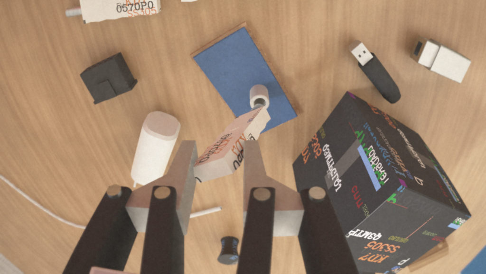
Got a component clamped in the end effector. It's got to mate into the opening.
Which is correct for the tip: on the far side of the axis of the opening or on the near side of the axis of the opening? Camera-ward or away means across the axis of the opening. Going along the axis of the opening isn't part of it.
near side
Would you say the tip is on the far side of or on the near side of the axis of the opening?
near side
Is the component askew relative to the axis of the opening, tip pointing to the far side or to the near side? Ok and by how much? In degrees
11 degrees to the far side
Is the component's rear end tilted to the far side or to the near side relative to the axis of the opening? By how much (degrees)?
11 degrees to the near side
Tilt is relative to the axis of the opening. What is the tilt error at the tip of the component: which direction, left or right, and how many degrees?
Right, 18°
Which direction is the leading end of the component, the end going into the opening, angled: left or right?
right
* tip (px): (259, 109)
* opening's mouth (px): (259, 103)
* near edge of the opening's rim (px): (259, 98)
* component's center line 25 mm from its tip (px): (243, 130)
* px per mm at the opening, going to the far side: 1.6
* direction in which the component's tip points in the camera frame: [0.34, -0.44, 0.84]
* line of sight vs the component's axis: 27 degrees
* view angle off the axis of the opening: 30 degrees
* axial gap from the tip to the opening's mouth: 10.4 mm
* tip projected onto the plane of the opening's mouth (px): (258, 99)
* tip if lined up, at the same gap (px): (260, 113)
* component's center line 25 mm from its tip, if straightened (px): (262, 139)
